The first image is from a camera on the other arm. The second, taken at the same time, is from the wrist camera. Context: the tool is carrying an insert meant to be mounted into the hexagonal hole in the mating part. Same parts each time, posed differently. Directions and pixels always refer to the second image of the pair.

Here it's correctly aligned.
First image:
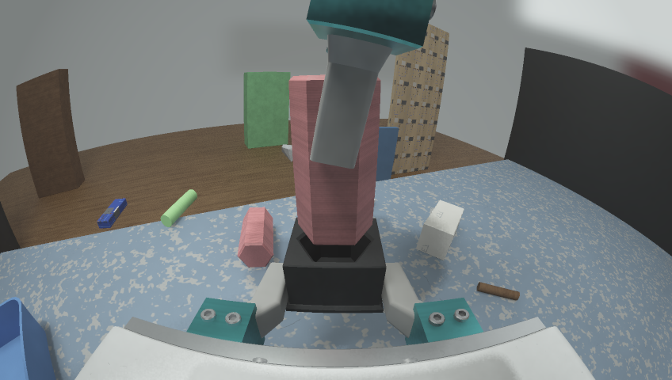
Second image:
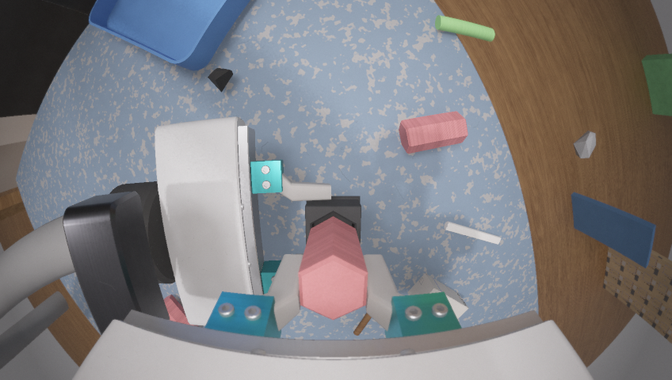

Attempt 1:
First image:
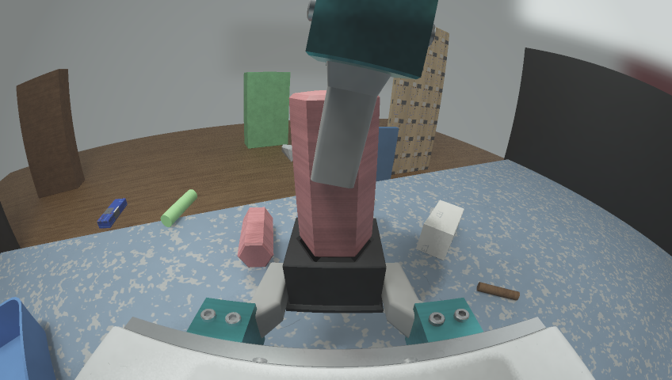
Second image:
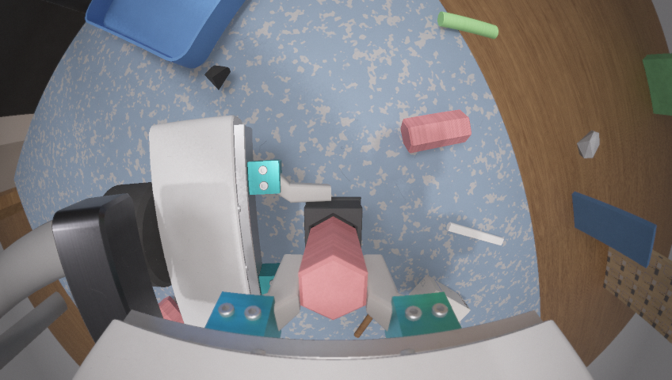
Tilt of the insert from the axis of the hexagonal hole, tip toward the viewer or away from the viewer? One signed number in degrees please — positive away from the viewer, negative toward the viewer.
0
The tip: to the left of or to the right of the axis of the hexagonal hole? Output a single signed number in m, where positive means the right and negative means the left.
0.0000
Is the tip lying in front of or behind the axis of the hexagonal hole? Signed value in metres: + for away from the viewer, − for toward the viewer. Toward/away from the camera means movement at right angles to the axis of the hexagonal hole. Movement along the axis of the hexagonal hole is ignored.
0.0002
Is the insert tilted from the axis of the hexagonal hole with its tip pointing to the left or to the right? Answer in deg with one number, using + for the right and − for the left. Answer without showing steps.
0
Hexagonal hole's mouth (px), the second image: (333, 239)
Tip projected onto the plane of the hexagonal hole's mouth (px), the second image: (333, 239)

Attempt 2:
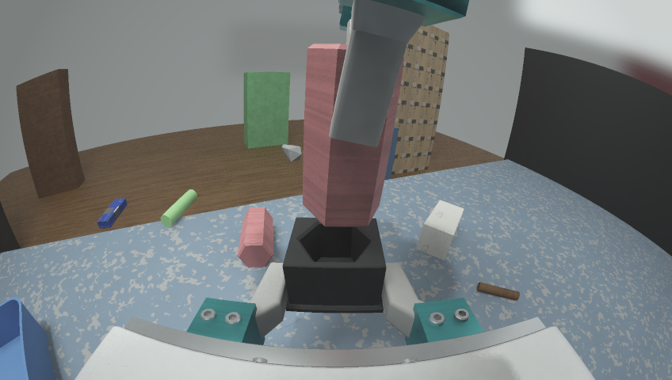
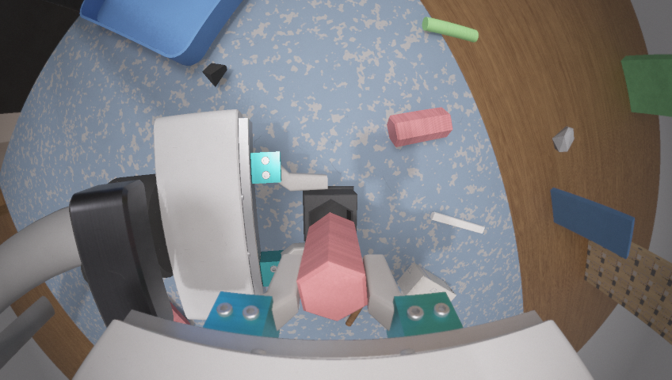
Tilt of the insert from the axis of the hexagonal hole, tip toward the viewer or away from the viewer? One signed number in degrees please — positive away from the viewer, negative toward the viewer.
-3
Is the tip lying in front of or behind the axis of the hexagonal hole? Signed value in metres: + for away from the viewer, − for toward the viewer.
0.0021
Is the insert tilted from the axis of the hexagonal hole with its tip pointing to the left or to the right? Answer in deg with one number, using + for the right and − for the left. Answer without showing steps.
6
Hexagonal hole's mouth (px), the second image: (330, 224)
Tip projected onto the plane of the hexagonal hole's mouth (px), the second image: (331, 227)
